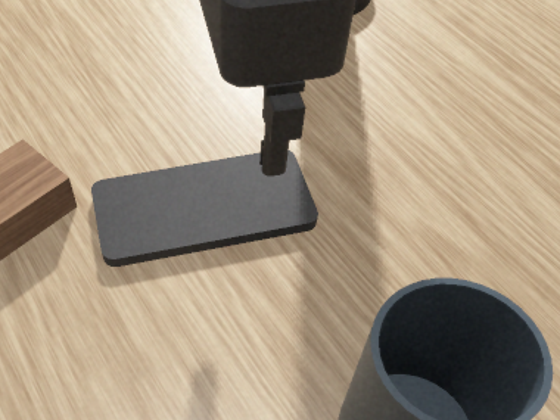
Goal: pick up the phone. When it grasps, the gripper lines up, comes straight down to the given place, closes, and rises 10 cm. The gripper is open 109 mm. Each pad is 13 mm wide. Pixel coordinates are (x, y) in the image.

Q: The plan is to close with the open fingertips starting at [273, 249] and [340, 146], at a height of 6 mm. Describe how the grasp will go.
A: It slips out as the fingers close.
